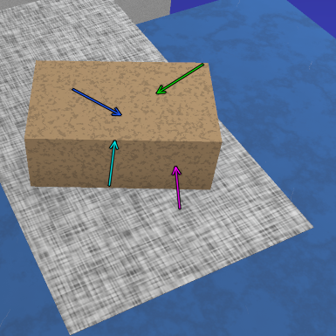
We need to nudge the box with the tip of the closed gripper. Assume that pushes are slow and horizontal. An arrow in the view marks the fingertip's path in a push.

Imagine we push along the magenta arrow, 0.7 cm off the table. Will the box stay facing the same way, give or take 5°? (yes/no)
no
